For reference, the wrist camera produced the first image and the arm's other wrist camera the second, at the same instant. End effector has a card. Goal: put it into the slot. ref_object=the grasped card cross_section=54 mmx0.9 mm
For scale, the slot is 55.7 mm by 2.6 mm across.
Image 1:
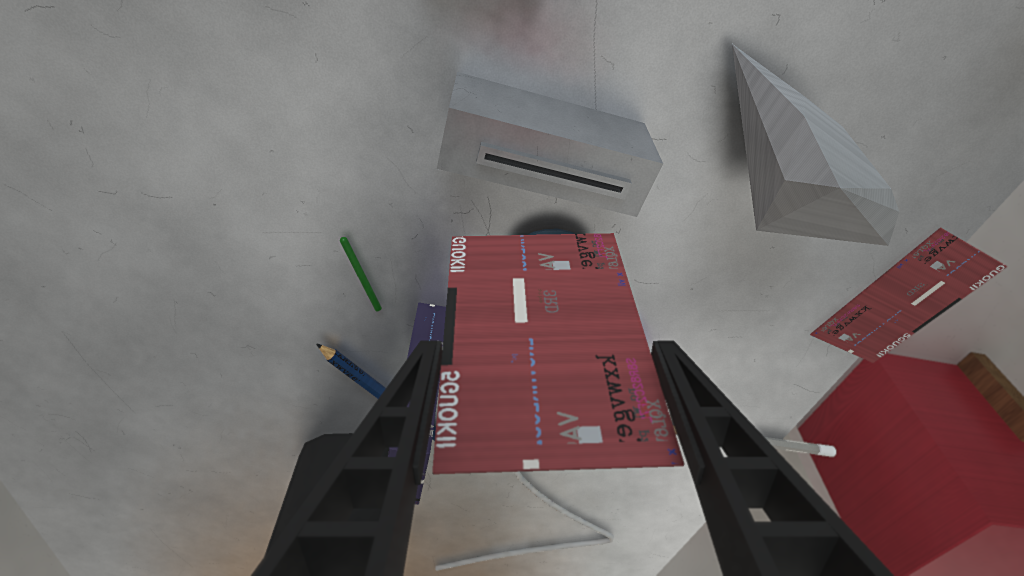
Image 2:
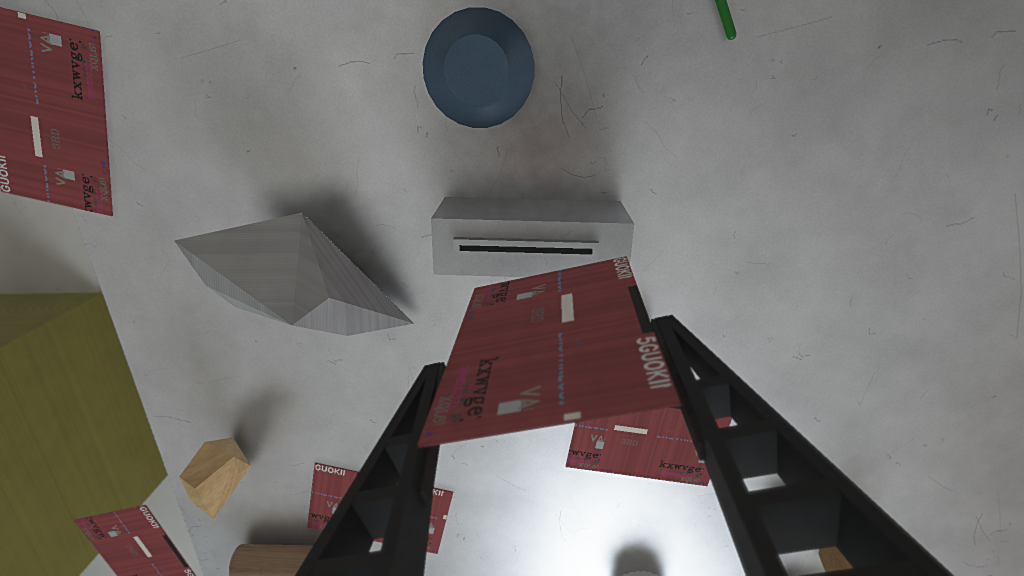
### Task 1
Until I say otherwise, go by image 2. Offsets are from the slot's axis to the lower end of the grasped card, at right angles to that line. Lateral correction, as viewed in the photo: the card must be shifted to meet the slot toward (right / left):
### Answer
Left
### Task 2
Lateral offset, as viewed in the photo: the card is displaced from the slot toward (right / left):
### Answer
Right
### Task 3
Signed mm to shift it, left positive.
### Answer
8.8 mm
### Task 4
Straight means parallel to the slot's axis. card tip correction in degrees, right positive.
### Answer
-2
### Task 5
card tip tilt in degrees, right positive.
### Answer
2
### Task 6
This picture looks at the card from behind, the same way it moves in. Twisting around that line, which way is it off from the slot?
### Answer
Counterclockwise.
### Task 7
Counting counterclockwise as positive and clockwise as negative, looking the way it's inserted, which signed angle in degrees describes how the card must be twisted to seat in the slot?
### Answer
-15°
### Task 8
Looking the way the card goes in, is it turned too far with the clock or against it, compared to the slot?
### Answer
Against it
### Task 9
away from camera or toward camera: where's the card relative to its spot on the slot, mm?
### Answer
toward camera, 4.5 mm
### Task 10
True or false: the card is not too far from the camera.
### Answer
True
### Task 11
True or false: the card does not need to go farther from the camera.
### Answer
False
